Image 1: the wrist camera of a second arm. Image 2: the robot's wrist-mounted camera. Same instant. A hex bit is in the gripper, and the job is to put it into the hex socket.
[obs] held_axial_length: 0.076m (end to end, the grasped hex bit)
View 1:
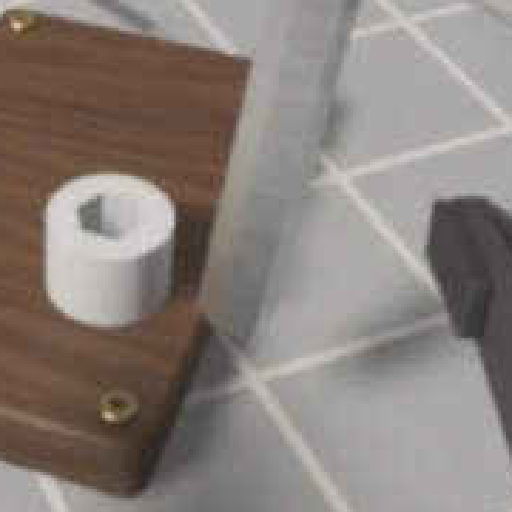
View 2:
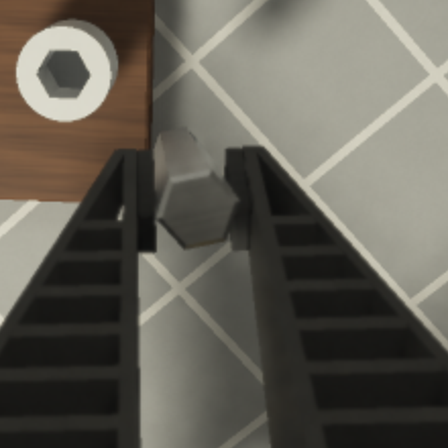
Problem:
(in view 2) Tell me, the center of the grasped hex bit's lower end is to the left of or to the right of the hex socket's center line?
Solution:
right

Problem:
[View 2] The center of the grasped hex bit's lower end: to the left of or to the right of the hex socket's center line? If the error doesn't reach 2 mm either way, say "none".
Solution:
right

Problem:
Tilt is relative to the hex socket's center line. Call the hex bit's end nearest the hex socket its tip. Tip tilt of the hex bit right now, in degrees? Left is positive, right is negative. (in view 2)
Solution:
+4.5°

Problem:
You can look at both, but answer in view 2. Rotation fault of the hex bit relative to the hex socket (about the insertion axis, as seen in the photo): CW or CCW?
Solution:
CCW

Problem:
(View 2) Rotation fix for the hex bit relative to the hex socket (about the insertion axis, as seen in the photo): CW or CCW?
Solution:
CW

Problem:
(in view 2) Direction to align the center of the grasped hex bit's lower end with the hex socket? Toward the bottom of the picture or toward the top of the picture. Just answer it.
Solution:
up

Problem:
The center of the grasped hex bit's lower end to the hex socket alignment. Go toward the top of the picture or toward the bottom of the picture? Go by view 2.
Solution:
up

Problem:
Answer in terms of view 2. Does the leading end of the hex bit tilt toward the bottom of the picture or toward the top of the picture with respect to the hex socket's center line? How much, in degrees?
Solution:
7.7 deg down

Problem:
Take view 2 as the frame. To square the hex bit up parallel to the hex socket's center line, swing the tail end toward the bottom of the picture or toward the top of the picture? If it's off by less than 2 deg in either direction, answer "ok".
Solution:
down
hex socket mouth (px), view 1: [110, 215]
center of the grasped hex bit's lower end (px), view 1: [234, 314]
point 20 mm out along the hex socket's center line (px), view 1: [114, 99]
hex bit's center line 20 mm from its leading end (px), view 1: [266, 186]
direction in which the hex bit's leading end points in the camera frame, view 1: [-0.11, 0.79, 0.61]
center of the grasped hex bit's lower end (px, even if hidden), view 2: [177, 151]
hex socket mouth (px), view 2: [63, 74]
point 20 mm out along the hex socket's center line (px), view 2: [45, 92]
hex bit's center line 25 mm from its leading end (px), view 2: [182, 165]
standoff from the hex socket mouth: 1.2 mm
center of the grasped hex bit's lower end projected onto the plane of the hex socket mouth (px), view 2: [177, 150]
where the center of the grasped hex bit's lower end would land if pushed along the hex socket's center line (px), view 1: [233, 321]

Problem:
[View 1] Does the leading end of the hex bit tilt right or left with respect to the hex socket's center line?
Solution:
left

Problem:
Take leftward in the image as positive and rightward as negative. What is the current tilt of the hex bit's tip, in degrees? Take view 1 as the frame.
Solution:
6.1°
